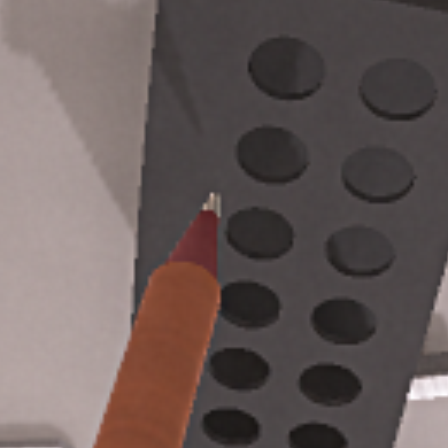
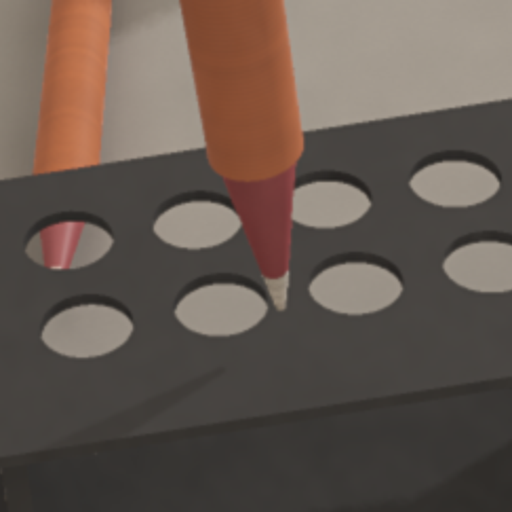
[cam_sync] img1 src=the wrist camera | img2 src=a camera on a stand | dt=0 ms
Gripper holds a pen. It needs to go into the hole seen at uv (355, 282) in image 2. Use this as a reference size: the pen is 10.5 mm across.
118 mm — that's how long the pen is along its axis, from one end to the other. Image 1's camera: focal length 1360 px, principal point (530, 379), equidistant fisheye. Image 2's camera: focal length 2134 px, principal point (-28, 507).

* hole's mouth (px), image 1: (259, 234)
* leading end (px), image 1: (215, 195)
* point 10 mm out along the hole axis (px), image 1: (250, 276)
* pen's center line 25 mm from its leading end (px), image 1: (183, 294)
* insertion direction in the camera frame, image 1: [0.00, -0.74, 0.68]
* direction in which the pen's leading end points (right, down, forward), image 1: [0.00, -0.66, 0.75]
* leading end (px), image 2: (280, 307)
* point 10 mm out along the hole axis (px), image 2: (356, 218)
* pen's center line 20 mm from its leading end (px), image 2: (260, 178)
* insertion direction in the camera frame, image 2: [0.12, 0.68, 0.72]
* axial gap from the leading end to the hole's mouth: 5 mm
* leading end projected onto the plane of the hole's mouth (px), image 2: (281, 337)
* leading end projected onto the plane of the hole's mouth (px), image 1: (220, 176)

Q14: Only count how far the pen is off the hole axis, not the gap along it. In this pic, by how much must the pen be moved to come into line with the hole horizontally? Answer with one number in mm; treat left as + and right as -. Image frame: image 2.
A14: -9 mm

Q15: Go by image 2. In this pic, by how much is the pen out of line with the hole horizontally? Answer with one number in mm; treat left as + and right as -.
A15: +9 mm

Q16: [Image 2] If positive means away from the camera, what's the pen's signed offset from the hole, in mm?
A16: -10 mm

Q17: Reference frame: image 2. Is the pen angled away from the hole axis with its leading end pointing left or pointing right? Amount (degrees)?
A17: 6° right

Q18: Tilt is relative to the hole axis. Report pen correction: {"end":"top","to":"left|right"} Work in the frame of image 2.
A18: {"end":"top","to":"right"}

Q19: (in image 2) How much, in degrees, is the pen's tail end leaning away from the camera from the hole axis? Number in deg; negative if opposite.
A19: -3

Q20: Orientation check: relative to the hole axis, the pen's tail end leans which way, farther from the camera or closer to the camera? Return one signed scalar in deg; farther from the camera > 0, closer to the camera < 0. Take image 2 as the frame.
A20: -3

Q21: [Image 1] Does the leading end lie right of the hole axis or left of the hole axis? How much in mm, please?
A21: 8 mm left
